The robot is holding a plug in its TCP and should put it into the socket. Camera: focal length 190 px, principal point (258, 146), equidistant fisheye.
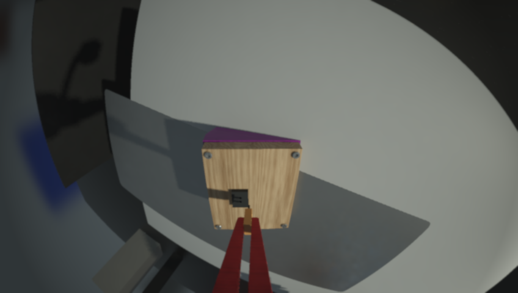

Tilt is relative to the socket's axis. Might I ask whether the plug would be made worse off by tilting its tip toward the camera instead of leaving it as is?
No
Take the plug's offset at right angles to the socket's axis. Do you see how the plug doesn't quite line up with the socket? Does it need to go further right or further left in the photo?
It needs to go further left.
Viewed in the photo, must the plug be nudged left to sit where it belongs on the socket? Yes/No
Yes
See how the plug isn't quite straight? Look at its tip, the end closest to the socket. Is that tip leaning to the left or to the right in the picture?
Right
